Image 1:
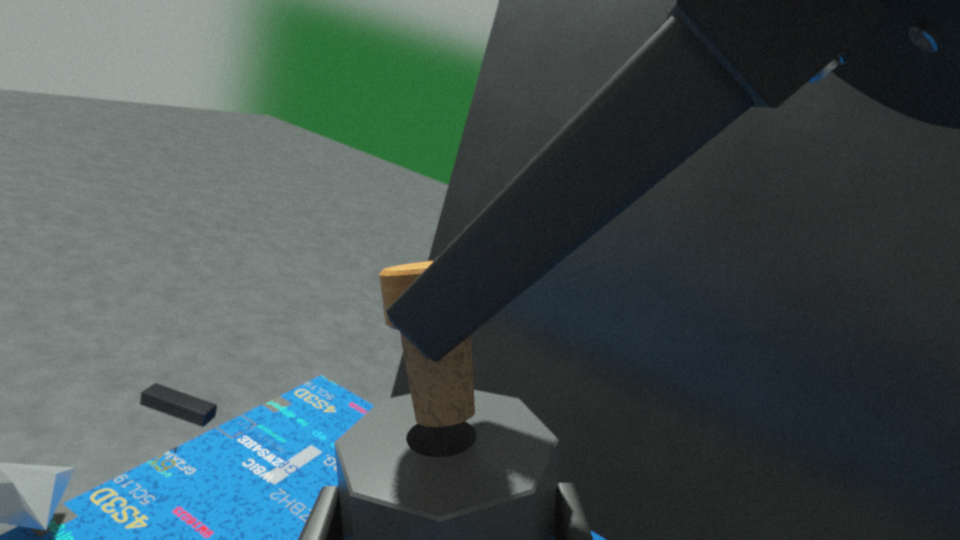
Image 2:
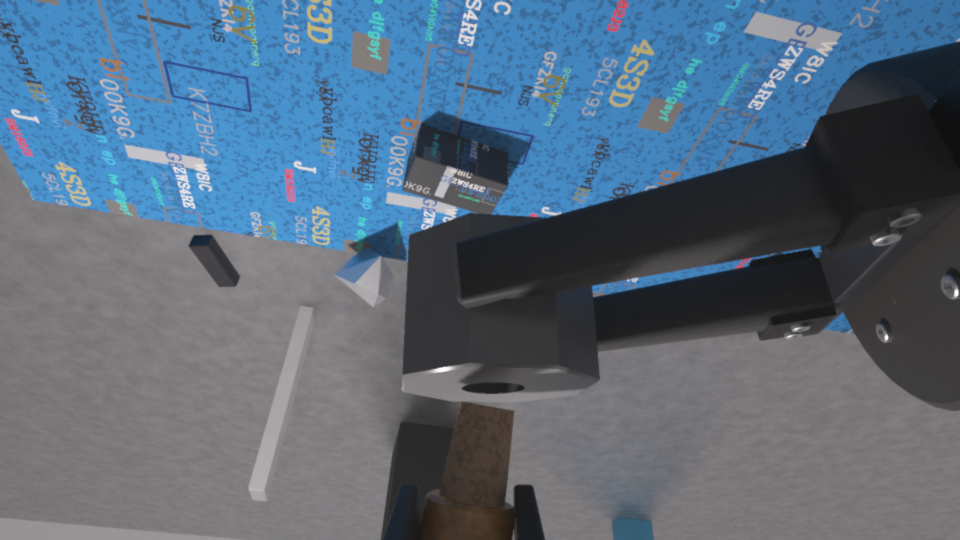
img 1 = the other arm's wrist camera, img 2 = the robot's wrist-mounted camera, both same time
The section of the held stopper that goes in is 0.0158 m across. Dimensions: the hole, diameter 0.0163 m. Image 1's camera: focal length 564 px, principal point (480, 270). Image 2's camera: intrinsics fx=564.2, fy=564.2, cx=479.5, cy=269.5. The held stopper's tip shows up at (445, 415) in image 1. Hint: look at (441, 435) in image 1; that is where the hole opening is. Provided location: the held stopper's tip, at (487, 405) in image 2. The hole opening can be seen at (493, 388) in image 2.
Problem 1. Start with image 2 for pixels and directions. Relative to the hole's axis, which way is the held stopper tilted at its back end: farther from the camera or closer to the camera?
farther
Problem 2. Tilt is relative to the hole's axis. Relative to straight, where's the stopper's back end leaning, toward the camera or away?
It's leaning away from the camera.
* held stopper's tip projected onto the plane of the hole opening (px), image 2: (487, 388)
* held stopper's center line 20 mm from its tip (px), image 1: (435, 330)
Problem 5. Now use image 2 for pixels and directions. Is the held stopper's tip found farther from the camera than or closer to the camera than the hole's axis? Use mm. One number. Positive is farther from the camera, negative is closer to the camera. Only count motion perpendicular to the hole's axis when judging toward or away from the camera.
-0.6
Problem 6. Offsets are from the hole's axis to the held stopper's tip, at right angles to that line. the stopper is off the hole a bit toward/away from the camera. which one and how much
toward, 0.6 mm
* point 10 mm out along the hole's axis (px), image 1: (440, 397)
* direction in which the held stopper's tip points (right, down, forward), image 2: [0.17, -0.96, 0.23]
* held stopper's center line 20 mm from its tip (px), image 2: (473, 489)
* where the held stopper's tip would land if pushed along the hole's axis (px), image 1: (445, 432)
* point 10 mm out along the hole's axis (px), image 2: (493, 428)
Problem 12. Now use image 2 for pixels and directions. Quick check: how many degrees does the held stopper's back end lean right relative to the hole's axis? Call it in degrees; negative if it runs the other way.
-10
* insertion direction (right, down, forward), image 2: [0.00, -0.93, 0.38]
